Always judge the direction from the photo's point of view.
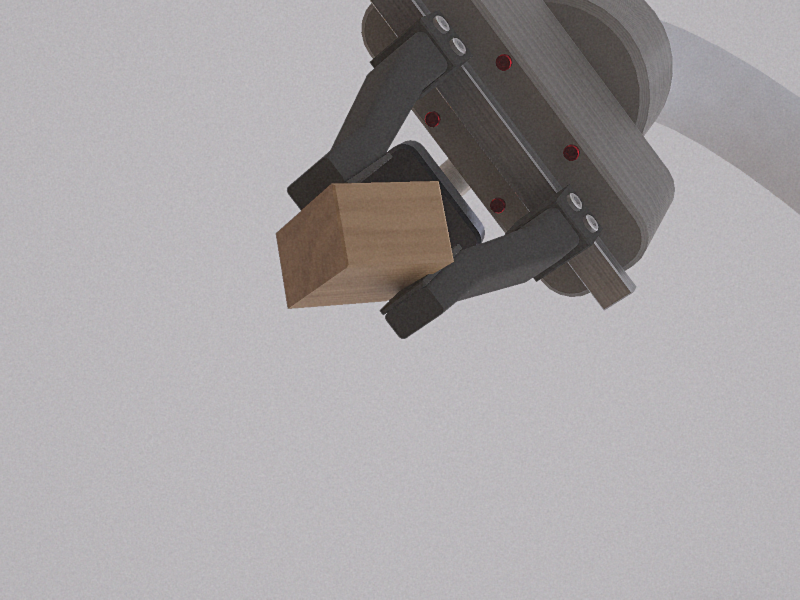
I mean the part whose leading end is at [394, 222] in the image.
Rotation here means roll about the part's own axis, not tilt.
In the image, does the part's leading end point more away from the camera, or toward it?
toward
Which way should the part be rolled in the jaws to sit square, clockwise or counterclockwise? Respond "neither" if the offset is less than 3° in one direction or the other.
counterclockwise
